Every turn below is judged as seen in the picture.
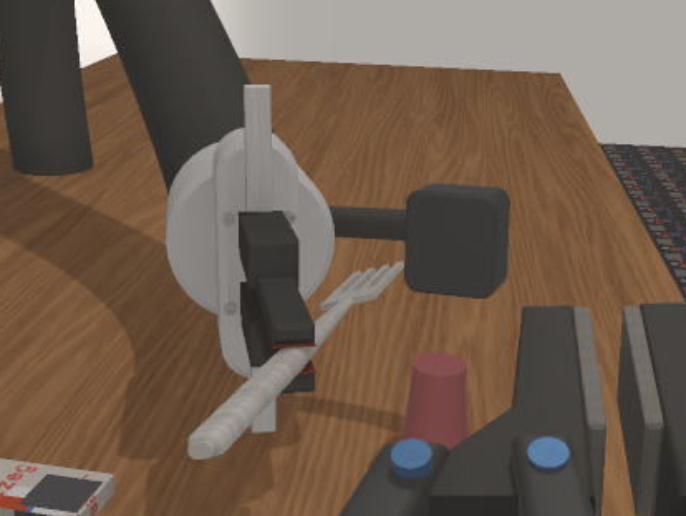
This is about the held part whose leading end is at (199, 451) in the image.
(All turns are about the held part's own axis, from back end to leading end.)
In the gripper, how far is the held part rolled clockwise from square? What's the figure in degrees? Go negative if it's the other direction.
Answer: -17
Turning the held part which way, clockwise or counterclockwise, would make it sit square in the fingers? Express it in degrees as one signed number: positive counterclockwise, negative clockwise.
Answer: -17
